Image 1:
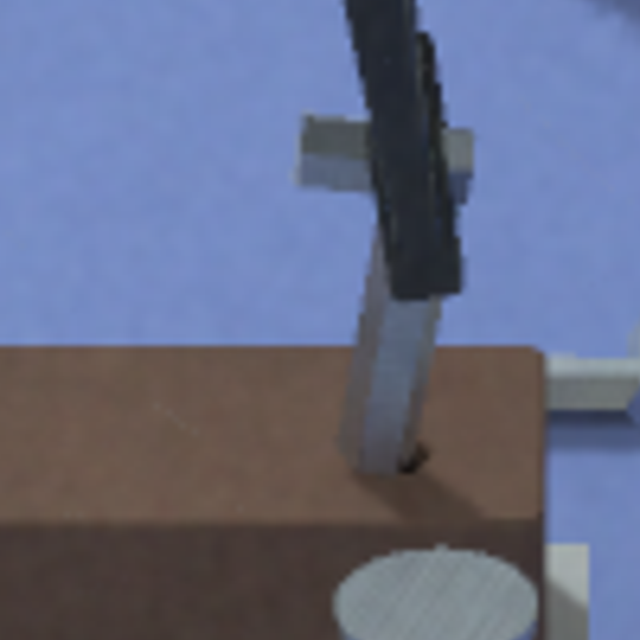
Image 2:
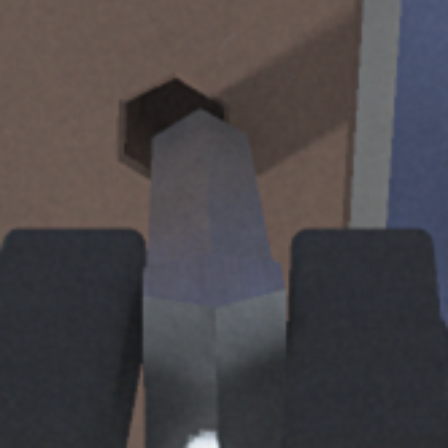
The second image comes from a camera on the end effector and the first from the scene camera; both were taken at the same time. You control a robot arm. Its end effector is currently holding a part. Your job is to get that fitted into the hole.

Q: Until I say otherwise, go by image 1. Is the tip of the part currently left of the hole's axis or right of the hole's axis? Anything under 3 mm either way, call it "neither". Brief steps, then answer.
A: Tip at (373, 456), hole at (391, 451)
Gap along the axis ≈ 0.8 mm
Pushed straight in, it lands at (373, 462)
Its miss has a component of 17.8 px left
Scale that way ≈ 9.74 px/mm
Offset = 17.8 / 9.74 = 1.8 mm
So: neither
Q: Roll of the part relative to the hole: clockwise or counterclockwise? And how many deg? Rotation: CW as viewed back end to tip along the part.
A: Counterclockwise, 3°
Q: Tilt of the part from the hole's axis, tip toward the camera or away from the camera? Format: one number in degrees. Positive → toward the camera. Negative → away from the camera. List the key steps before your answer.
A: If it were straight, the part would be seen about 58° from end-on
It's seen about 52° from end-on
Its back end leans 58 - 52 = 6° toward the camera, so its tip points away from the camera
So: -6
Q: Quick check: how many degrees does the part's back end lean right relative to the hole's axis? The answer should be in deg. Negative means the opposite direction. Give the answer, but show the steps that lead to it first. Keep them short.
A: Tip at (373, 456)
10 mm back along its center line: (388, 379)
If it were straight, that would be at (371, 372)
The difference has a component of 15.9 px right
At about 9.85 px/mm, that's 15.9 / 9.85 = 1.6 mm
Its back end leans asin(1.6 / 10) = 9° that way, so its tip points left
So: 9
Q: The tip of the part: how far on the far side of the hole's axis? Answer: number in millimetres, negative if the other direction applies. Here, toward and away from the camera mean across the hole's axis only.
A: -2.1
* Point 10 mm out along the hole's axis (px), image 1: (389, 368)
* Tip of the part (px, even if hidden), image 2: (200, 160)
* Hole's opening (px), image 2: (173, 133)
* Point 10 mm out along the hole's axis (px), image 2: (157, 192)
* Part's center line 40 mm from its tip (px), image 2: (215, 380)
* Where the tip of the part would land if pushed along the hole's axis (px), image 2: (201, 156)
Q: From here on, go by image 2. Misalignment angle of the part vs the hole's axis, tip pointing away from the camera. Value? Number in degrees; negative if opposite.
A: 10
